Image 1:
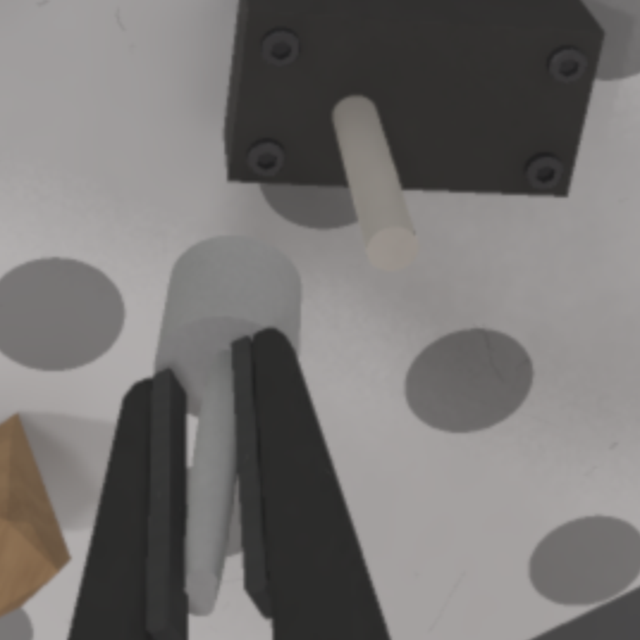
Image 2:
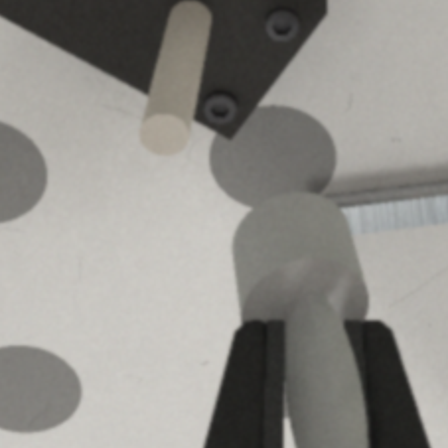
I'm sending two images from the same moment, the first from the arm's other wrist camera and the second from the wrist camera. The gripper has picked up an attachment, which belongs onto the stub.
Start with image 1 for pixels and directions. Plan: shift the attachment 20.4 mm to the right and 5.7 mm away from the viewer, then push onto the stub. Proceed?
No. Tilt the attachment's rear end 9° to the right and 3° toward the viewer, pivoting on its leading end. Then make that move, and guide it straight on.
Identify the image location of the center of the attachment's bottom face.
[235, 285]
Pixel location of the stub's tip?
[392, 249]
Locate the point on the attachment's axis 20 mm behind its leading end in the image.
[220, 420]
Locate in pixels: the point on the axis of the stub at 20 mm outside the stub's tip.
[424, 358]
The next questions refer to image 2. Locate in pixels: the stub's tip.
[164, 135]
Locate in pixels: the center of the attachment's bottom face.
[291, 239]
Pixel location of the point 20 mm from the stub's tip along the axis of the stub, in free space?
[142, 231]
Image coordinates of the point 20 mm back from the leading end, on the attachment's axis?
[314, 351]
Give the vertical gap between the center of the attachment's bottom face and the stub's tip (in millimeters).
8.1
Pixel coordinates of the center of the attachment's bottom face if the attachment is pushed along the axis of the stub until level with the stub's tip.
[292, 201]
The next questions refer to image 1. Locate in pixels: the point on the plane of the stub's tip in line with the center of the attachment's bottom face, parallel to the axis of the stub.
[232, 244]
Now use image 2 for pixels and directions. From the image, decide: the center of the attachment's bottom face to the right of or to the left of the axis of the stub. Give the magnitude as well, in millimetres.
19.0 mm right
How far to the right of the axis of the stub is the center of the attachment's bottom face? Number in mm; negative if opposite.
19.0
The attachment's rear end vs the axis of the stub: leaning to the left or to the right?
Right
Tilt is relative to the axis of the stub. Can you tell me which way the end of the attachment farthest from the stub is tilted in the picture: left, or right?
Right
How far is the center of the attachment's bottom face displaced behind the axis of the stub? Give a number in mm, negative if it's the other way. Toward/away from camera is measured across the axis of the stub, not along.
9.2
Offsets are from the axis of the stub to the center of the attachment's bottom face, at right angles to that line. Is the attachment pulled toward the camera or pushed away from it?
pushed
